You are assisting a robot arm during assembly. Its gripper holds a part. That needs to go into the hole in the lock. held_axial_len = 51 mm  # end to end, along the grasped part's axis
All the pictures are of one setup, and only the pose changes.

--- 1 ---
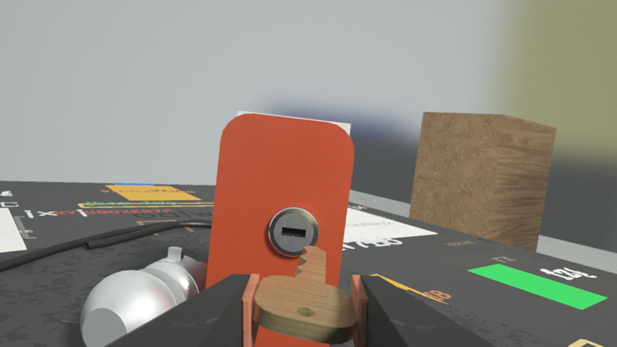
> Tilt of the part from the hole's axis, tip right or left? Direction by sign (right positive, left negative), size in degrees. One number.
3
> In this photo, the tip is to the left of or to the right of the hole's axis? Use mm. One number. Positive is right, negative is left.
6.2
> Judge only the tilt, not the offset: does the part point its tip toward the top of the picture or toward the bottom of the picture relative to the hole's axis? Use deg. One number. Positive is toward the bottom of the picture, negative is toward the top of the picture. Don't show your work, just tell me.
-2
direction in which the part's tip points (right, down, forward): [0.05, -0.12, 0.99]

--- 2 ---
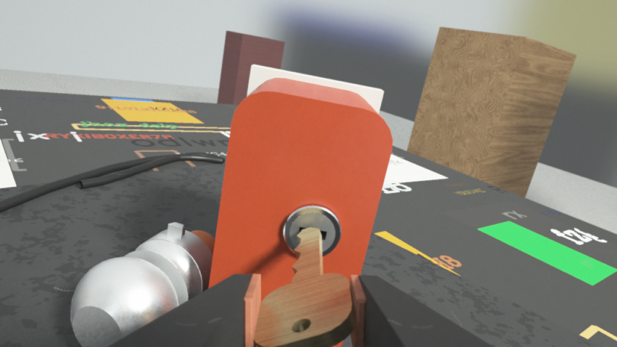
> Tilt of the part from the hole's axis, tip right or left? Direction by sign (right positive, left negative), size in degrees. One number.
1
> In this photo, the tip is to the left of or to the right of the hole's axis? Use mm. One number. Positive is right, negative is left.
-1.4
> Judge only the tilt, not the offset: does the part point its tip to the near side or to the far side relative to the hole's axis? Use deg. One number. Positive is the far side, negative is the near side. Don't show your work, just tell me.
0
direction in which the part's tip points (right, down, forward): [0.01, -0.29, 0.96]

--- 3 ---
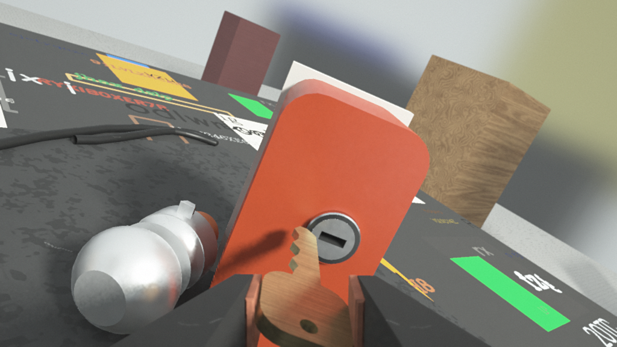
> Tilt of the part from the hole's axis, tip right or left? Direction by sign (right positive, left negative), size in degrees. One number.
-1
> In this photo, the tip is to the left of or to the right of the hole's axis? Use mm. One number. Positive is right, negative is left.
-9.1
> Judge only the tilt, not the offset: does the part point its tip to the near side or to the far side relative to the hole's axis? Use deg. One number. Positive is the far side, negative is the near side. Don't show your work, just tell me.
0
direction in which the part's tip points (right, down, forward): [-0.03, -0.30, 0.95]

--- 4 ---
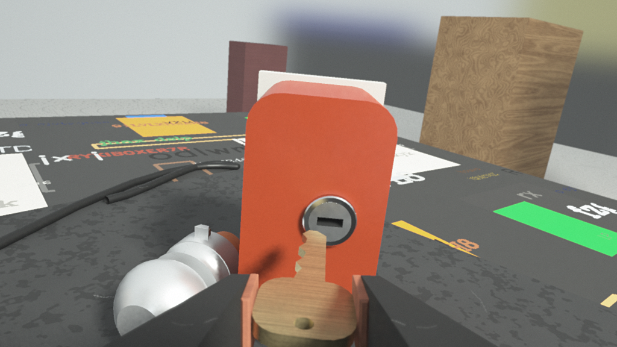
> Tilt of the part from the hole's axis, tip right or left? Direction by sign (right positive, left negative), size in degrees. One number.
2
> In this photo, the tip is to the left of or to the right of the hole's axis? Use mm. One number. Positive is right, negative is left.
-5.6
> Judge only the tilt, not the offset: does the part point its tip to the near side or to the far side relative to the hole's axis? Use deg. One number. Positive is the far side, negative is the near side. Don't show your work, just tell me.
1
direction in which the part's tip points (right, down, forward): [0.05, -0.27, 0.96]

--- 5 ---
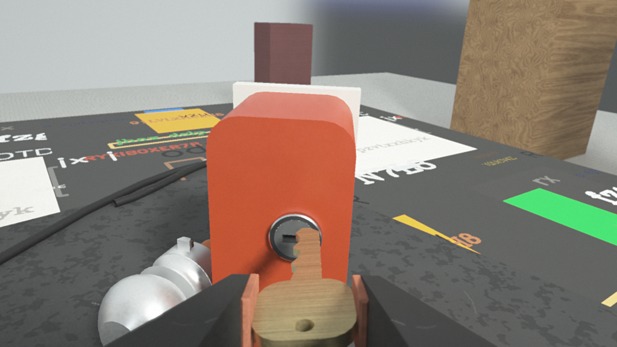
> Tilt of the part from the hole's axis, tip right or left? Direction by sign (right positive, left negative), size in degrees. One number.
-4
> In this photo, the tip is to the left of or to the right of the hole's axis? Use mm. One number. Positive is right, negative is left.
2.9
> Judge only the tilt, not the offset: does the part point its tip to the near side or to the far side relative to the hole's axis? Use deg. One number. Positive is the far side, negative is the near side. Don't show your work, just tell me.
4
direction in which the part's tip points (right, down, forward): [0.00, -0.30, 0.96]
